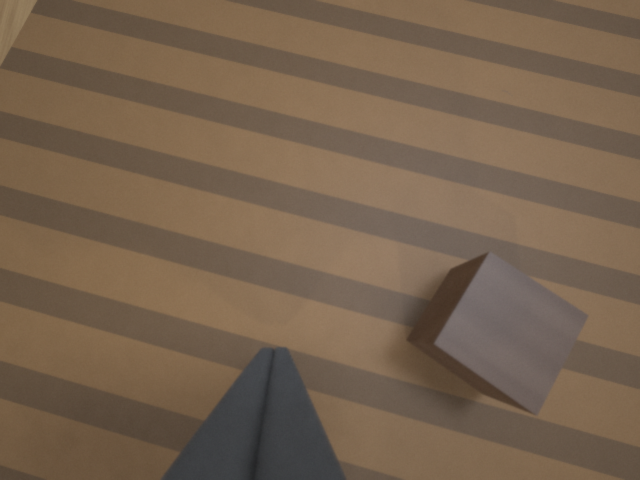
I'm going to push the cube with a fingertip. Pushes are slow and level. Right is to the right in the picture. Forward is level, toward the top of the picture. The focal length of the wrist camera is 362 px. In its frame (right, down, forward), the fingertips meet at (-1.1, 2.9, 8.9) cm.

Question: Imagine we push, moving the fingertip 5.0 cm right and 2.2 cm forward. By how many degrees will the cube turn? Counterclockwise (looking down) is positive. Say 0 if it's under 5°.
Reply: -33

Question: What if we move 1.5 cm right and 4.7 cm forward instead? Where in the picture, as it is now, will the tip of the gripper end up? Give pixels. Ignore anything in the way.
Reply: (333, 179)

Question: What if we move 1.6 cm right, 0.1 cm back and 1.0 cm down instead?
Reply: (337, 359)
